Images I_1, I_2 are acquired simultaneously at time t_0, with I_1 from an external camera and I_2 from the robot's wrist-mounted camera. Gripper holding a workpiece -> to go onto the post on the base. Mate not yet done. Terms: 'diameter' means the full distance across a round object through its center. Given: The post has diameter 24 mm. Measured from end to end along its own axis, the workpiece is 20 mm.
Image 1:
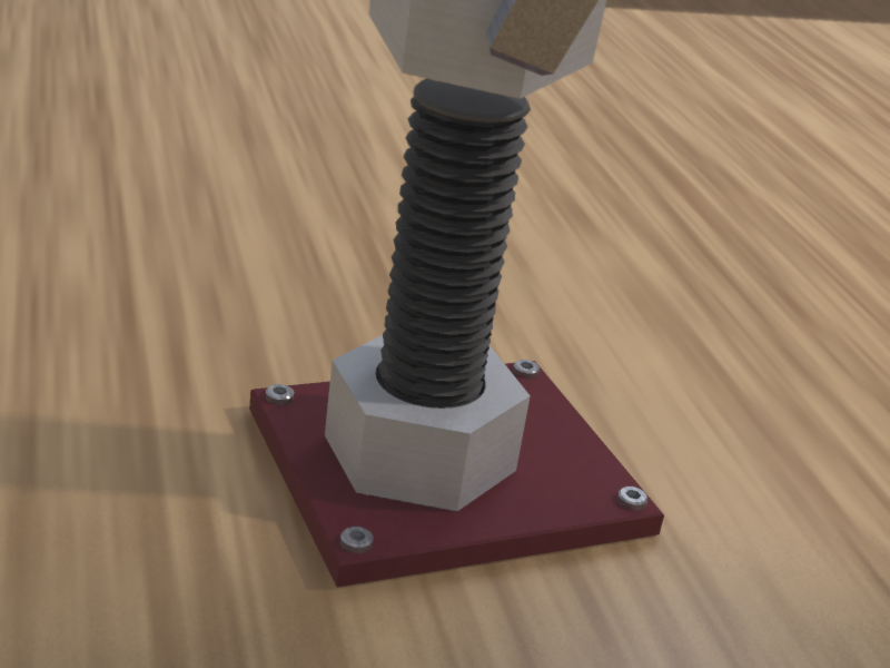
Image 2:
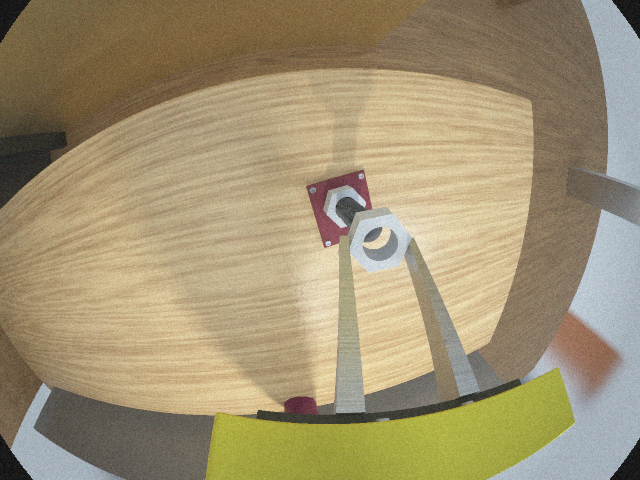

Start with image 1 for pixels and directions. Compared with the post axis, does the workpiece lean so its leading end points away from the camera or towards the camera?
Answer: Away
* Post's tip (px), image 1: [471, 93]
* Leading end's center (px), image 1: [479, 40]
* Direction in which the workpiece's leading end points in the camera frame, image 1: [-0.13, 0.76, 0.64]
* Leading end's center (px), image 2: [374, 234]
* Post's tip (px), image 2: [369, 229]
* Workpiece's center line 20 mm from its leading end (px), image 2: [380, 244]
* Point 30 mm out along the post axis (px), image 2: [385, 244]
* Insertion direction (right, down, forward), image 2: [-0.17, -0.37, 0.91]
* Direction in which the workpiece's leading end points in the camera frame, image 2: [0.01, -0.36, 0.93]
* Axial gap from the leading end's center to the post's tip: 10.9 mm
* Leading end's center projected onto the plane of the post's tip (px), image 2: [369, 229]
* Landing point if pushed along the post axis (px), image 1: [471, 93]

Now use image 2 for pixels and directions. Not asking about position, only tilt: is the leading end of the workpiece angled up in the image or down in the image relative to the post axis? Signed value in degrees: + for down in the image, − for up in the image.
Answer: 1

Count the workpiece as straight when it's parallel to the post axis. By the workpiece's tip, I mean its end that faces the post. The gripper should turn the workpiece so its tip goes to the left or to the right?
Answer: So the tip goes to the left.

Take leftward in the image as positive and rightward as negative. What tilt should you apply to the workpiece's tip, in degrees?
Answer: 10°
